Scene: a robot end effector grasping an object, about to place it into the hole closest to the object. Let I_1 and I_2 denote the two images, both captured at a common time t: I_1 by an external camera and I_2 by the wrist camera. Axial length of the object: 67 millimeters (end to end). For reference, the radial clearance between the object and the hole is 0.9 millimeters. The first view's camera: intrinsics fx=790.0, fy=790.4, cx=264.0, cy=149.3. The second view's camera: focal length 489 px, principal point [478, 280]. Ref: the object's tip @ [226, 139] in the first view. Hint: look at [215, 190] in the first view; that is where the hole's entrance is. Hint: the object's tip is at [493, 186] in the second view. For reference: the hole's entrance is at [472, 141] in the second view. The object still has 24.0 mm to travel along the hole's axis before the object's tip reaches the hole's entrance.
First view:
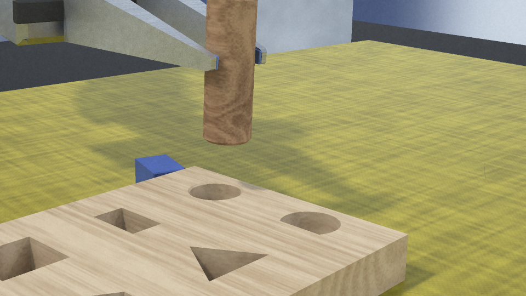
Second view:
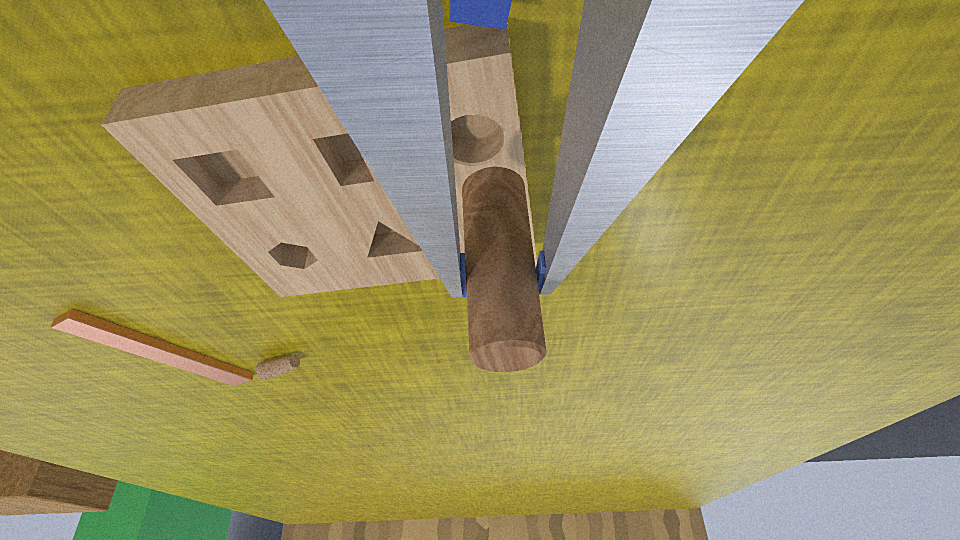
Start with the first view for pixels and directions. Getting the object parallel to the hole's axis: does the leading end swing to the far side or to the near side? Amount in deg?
0°

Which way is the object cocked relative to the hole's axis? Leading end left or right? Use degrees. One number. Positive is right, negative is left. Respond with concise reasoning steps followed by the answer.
Leading end at [226, 139]
50 mm back along its center line: [230, 33]
If it were straight, that would be at [227, 33]
The difference has a component of 3.7 px right
At about 2.21 px/mm, that's 3.7 / 2.21 = 1.7 mm
Its tail end leans asin(1.7 / 50) = 2° that way, so its leading end points left
Answer: -2

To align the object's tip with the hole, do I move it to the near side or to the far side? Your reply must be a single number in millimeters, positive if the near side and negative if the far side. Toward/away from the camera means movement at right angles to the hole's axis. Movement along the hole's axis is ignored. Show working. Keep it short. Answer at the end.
The first view: leading end at [226, 139], hole at [215, 190]
The second view: leading end at [493, 186], hole at [472, 141]
Let g be the gap along the axis, d the offset away from the first view's camera, and s the offset to the right in the first view
s ≈ 5.3 mm
In the first view it looks 24.0 mm out along the axis: 0.94 g + 0.34 d = 24.0
In the second view it looks 15.9 mm out along the axis: 0.67 g - 0.6 d + 0.43 s = 15.9
Solving: g = 24.0 mm, d = 4.1 mm
Answer: 4.1
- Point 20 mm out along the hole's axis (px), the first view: [215, 150]
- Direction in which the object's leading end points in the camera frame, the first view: [-0.05, 0.96, 0.29]
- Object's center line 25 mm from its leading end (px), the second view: [498, 242]
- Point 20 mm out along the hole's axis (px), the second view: [474, 179]
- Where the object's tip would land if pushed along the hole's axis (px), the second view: [490, 140]
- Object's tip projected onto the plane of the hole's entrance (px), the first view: [226, 187]

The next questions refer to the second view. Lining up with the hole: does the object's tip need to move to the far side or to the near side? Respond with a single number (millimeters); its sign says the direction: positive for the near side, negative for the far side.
-0.2
